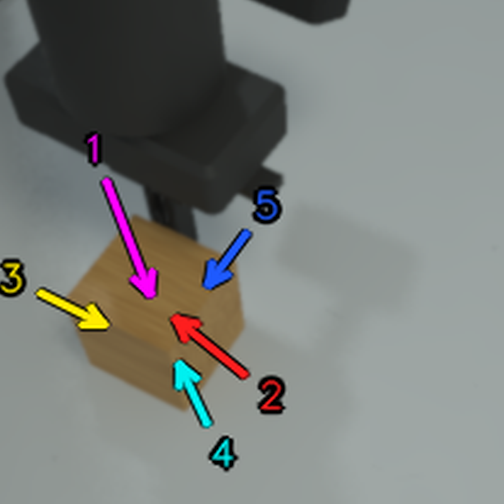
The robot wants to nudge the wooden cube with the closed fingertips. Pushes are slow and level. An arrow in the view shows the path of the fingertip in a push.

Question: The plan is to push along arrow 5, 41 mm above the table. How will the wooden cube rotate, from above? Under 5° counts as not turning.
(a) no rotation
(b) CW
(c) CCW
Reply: b
